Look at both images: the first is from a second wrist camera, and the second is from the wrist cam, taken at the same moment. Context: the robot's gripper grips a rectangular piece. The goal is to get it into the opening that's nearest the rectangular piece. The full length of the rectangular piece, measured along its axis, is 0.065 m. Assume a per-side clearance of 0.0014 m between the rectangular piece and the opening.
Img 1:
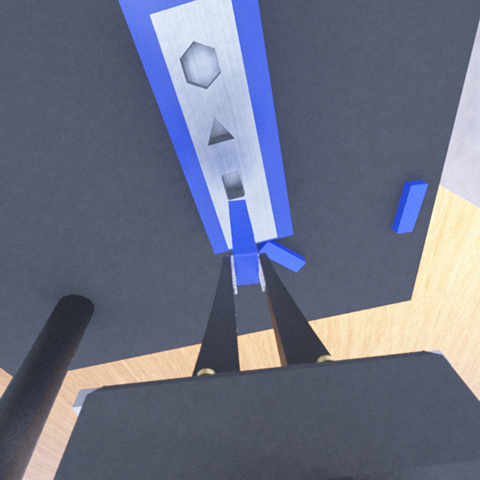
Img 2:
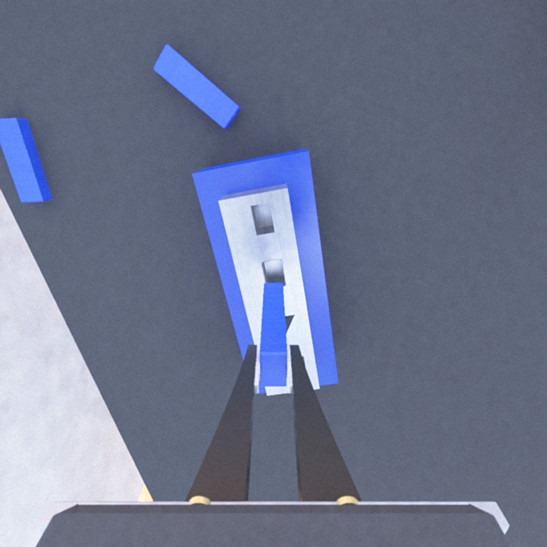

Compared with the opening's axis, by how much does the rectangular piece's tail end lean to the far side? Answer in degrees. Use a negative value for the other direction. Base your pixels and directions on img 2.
2
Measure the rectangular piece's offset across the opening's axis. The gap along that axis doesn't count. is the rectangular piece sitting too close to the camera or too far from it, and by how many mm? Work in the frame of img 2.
too close to the camera, 2 mm
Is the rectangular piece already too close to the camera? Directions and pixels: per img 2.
Yes
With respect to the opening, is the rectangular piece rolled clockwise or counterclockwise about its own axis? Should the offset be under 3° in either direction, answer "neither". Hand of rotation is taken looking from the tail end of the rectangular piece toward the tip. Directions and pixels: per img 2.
Clockwise
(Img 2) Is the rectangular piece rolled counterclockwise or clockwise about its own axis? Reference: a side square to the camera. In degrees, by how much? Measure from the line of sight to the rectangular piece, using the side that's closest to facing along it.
0°
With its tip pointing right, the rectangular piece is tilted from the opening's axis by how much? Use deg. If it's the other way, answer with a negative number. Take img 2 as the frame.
-1
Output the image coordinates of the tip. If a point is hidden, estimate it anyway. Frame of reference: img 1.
(237, 212)
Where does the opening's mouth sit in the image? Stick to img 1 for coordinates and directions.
(233, 186)
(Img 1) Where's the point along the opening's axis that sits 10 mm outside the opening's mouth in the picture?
(234, 191)
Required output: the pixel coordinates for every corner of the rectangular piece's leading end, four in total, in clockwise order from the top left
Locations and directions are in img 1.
(229, 201), (244, 199), (245, 223), (231, 224)
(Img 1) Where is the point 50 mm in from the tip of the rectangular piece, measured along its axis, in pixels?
(244, 253)
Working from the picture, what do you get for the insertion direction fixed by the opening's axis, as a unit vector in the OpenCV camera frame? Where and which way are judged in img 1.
[-0.09, -0.57, 0.82]
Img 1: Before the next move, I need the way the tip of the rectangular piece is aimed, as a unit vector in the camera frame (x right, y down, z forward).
[-0.08, -0.54, 0.84]
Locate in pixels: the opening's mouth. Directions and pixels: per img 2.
(273, 274)
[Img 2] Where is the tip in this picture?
(273, 296)
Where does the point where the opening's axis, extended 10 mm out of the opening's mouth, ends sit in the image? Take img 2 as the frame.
(273, 280)
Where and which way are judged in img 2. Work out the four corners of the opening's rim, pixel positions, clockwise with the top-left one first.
(261, 262), (281, 259), (286, 286), (266, 289)
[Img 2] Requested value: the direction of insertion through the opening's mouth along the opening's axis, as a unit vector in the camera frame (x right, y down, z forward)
[0.01, -0.40, 0.92]
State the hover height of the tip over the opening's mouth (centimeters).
3.9 cm
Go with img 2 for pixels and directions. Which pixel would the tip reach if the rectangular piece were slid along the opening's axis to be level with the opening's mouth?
(273, 271)
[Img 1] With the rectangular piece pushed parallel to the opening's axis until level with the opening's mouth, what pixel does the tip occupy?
(233, 189)
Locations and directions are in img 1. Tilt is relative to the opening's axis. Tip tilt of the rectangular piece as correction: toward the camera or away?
As correction, the tip should be tilted 2° toward the camera.
